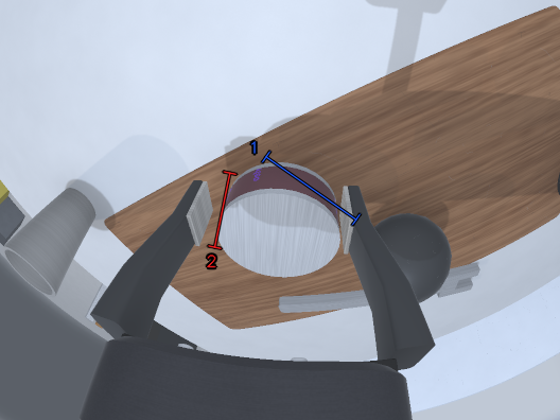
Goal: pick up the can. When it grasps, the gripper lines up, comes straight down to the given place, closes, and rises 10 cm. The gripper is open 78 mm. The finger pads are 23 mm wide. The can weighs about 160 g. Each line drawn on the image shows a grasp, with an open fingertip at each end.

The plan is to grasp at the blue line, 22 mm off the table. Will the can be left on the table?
Yes.
